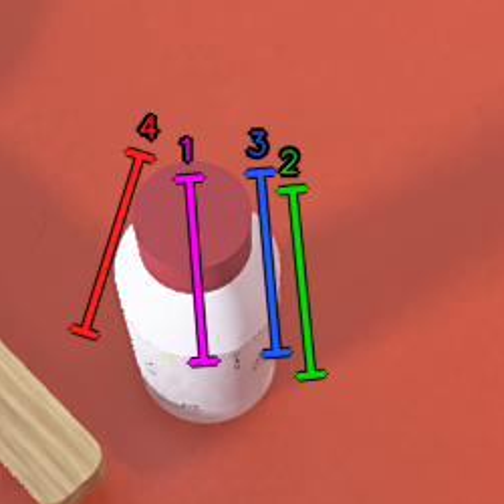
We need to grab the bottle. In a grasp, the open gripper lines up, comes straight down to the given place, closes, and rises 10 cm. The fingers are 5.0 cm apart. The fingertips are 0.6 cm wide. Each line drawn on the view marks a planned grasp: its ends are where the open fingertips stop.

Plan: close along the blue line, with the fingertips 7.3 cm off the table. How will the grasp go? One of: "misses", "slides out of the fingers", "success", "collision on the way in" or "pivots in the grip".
slides out of the fingers
